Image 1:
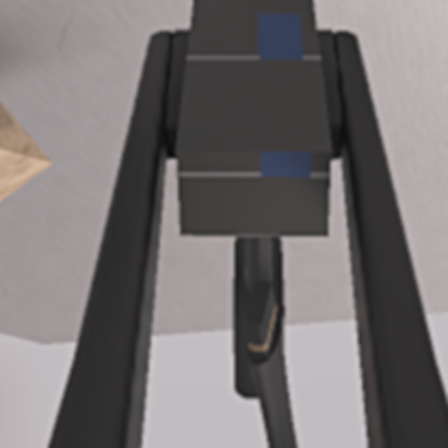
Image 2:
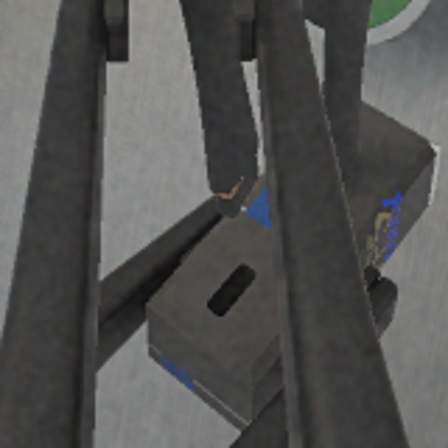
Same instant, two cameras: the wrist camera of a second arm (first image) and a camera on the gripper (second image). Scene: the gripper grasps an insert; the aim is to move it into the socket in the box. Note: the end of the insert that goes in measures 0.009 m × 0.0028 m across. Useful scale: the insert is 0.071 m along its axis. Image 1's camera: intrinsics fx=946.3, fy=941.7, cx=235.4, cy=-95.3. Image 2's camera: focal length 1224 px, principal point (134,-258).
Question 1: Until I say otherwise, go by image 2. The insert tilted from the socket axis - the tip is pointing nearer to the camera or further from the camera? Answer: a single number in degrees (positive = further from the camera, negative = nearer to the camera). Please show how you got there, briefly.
If it were straight, the insert would be seen about 36° from end-on
It's seen about 39° from end-on
Its back end leans 39 - 36 = 3° further from the camera, so its tip points nearer to the camera
=> -3
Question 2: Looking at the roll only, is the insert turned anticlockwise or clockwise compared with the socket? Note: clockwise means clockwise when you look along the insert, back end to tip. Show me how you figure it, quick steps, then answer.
Across its tip, its midline runs from (230,190) to (247,196)
Matched to the socket, that would run from (231,188) to (246,197)
So it's rolled about 11° anticlockwise
=> Anticlockwise
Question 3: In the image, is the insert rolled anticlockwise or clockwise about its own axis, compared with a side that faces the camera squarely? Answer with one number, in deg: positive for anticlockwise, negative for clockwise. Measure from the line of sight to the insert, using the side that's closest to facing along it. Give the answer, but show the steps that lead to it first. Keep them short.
Across its tip, its midline runs from (230,190) to (247,196)
Square to the camera, that would run from (229,194) to (248,191)
So it's rolled about 34° clockwise
=> -34
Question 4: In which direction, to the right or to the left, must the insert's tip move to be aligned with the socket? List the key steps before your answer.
Tip at (239,193), socket at (231,289)
Gap along the axis ≈ 22.2 mm
Pushed straight in, it lands at (237,283)
Its miss has a component of 6.0 px to the right
Scale that way ≈ 6.62 px/mm
Offset = 6.0 / 6.62 = 0.9 mm
=> Left
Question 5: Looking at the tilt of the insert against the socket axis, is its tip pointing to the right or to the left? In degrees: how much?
7° right
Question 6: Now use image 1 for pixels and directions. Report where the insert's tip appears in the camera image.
(258,301)
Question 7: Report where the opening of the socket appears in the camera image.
(259,197)
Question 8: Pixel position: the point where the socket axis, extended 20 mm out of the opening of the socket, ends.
(259,298)
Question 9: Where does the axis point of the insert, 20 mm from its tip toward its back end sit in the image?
(274,392)
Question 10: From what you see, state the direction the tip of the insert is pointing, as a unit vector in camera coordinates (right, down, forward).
[-0.13, -0.91, -0.38]
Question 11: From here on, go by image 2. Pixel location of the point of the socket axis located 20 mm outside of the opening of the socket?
(232,209)
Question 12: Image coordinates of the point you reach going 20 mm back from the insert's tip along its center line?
(222,94)
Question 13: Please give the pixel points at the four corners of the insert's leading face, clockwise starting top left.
(243,167), (260,173), (234,220), (217,213)
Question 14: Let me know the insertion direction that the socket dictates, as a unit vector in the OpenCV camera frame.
[0.04, 0.83, 0.56]
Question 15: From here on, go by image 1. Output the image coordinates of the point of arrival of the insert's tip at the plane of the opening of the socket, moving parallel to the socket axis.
(258,190)
